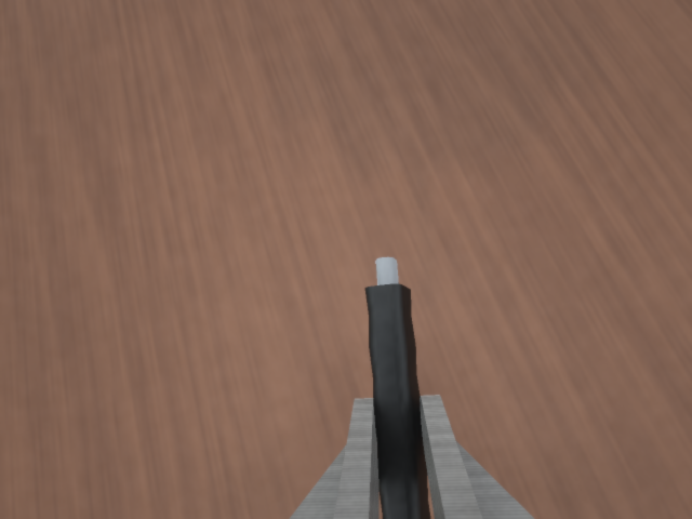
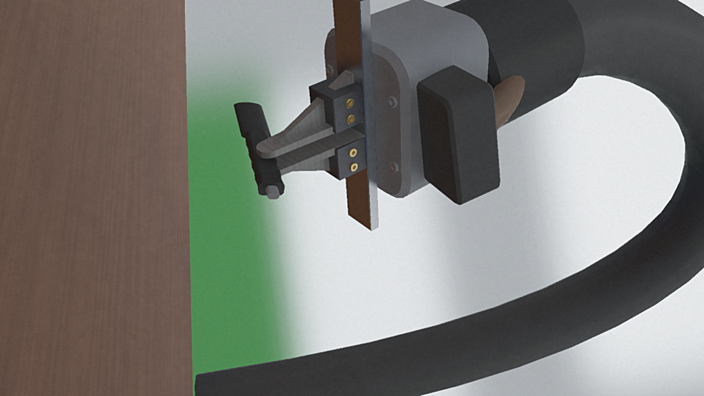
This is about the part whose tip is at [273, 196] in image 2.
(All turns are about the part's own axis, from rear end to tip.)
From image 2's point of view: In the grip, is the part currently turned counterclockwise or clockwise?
Clockwise
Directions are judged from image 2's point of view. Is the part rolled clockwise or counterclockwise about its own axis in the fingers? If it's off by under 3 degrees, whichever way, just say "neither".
Clockwise
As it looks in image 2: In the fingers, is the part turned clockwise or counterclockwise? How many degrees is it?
Clockwise, 14 degrees
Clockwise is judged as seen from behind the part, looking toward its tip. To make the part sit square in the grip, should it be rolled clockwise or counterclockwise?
Clockwise
